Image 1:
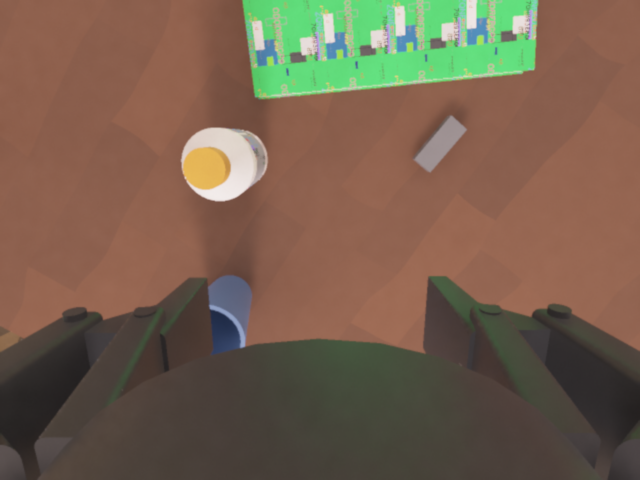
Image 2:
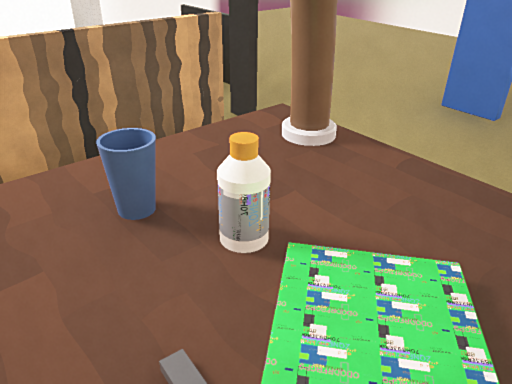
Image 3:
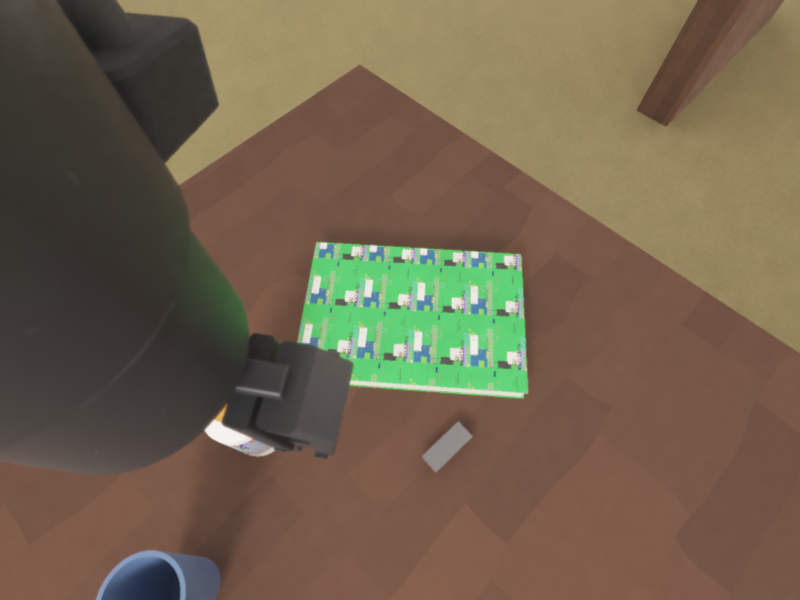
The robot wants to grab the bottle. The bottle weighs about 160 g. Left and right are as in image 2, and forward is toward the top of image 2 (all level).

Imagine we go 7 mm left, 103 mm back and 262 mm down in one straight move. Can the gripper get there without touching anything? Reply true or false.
true
